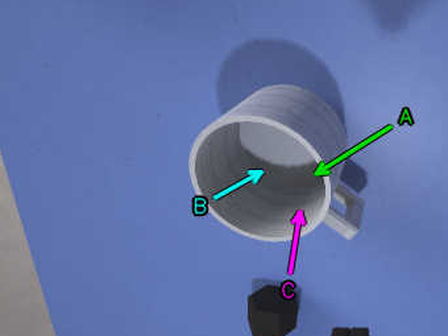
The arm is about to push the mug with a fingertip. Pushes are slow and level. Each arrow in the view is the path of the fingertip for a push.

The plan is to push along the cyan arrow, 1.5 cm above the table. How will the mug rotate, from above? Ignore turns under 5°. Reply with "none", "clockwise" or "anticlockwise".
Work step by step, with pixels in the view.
The push goes from (215, 197) to (261, 172).
In the view, it goes mostly right.
The center of mass is at (288, 161). Projected to the push's height, it's at (294, 153).
The push's line passes through the center of mass.
Pushing right, through the center of mass, slides it with almost no turn.
Answer: none
